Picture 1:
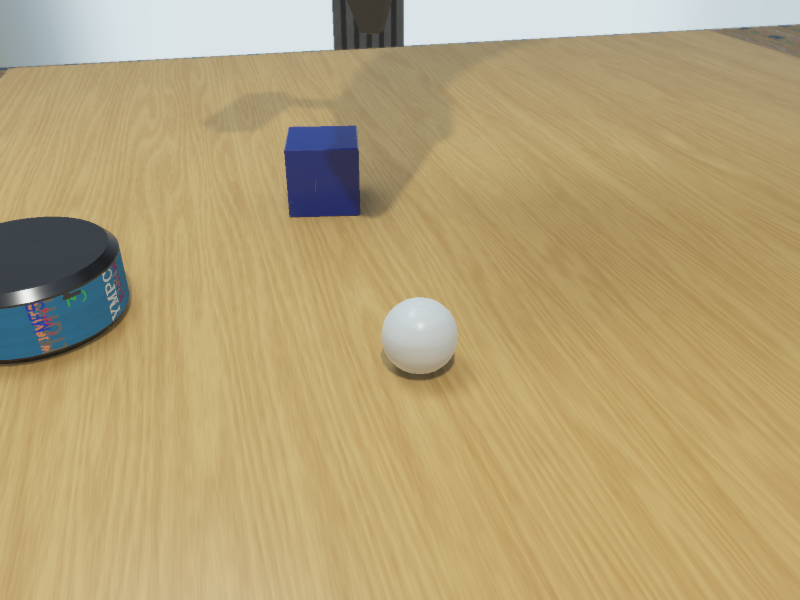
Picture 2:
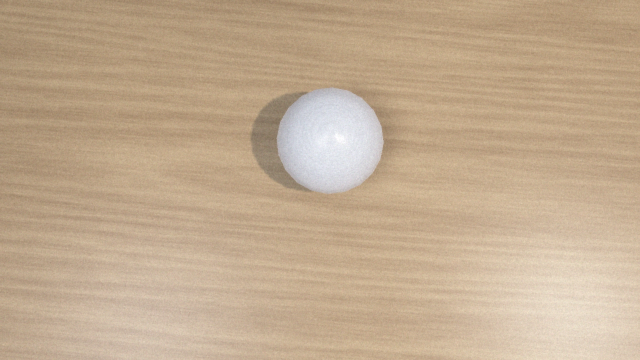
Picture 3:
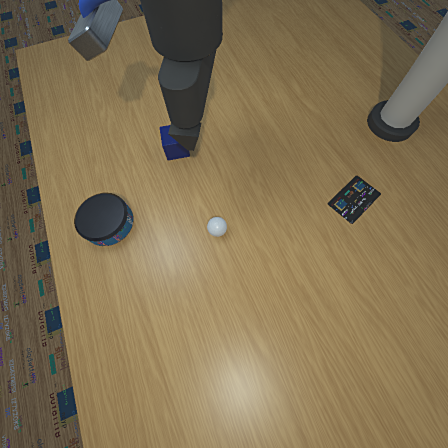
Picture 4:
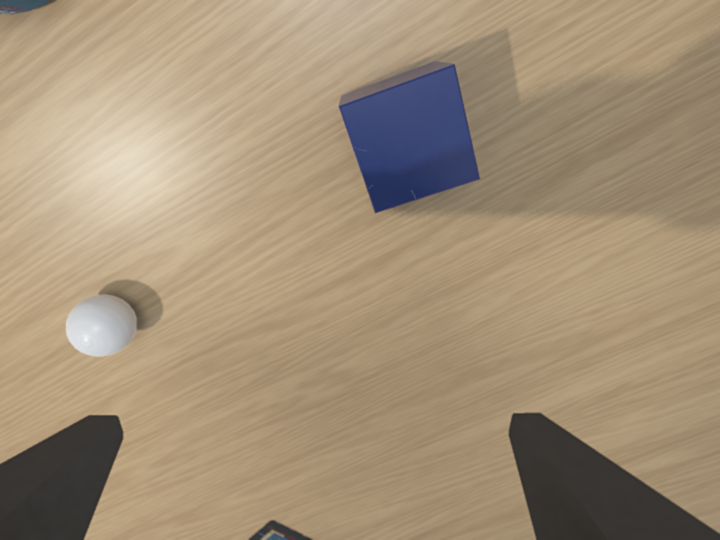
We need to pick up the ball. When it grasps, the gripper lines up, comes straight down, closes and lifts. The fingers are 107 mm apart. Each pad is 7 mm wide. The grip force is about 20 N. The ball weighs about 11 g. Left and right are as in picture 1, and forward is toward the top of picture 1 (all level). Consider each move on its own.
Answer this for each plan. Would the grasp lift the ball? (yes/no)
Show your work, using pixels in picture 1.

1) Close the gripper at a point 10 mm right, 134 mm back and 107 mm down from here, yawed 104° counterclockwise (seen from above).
Open fingertips: [300, 338] and [557, 341]
Their height above the table: 18 mm
Way in: clear.
The fingers overlap it by 15 mm from their tips.
Width at the pads: 31 mm
Once gripped, the pads press on it about 15° from head-on.
Weight: about 11 g
Center of mass: [419, 335], 5 mm horizontally from the middle of where it's gripped
The pads can hold that.
Answer: yes

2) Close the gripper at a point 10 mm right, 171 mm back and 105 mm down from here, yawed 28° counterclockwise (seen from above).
Open fingertips: [399, 317] and [476, 499]
Their height above the table: 19 mm
Way in: a finger hits the ball at [406, 301].
Answer: no
